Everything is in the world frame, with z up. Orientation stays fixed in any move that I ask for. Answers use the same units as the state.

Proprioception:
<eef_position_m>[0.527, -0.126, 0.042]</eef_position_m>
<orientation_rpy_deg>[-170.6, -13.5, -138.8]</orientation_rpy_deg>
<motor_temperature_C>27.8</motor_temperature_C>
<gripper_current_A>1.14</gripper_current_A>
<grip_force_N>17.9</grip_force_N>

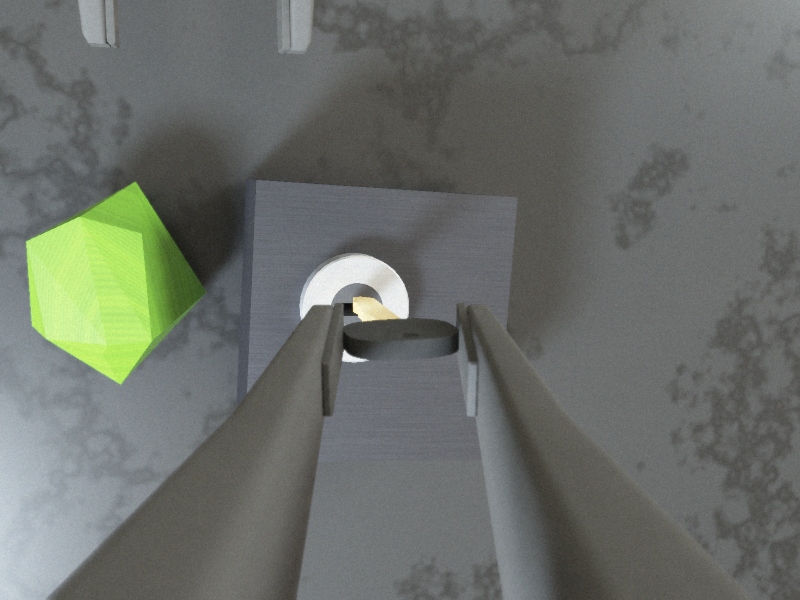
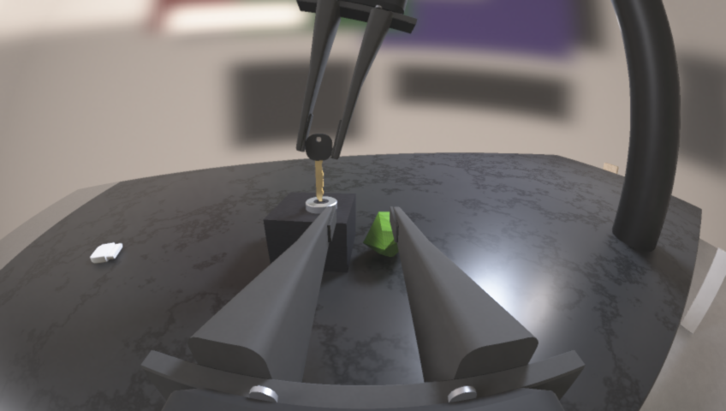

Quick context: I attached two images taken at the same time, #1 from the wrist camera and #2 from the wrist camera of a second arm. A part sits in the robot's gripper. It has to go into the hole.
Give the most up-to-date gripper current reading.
1.14 A
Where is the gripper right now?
[0.527, -0.126, 0.042]
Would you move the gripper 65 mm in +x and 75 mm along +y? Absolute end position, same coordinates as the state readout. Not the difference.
[0.592, -0.051, 0.042]
